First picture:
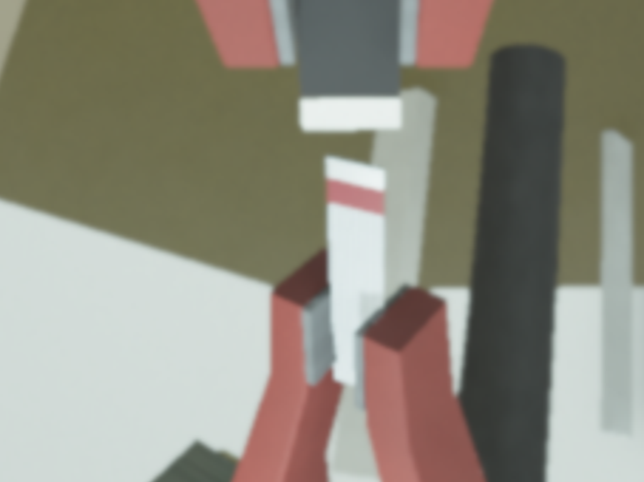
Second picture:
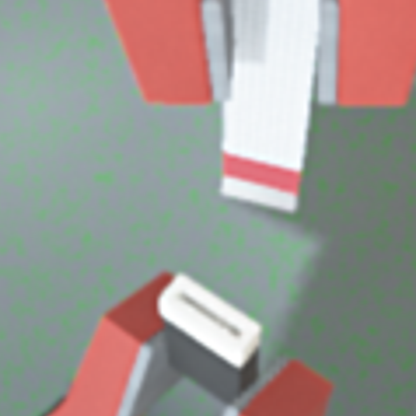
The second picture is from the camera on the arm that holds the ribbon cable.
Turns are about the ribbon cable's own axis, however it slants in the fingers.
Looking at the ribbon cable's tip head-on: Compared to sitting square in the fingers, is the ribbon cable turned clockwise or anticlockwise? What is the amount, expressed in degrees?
Anticlockwise, 14°

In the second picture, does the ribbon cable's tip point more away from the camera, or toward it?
Away

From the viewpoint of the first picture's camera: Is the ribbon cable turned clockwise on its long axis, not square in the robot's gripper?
No

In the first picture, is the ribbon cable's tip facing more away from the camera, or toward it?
Toward
